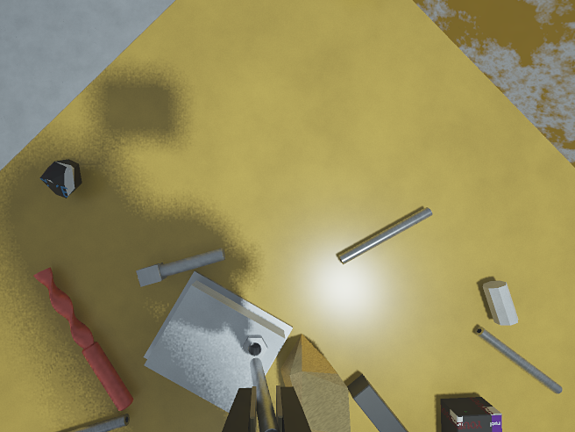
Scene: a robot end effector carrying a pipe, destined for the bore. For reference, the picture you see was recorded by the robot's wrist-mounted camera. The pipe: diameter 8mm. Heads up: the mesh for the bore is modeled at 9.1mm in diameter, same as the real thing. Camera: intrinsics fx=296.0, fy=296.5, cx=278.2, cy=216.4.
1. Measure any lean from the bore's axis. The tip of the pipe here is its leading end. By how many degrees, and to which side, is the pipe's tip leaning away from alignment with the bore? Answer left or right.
5.6 degrees, left

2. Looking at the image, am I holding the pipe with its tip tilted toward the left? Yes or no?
Yes

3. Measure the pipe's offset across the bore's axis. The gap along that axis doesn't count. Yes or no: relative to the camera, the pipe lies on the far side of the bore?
Yes

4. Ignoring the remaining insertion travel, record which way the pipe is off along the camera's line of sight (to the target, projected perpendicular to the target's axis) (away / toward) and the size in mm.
Away, 2.6 mm

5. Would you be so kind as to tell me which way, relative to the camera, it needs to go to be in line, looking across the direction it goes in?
Toward the camera

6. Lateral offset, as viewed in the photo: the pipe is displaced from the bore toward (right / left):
Right

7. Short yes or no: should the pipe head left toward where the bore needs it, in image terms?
Yes

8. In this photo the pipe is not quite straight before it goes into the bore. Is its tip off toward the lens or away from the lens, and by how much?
Away from the lens, 7.4°
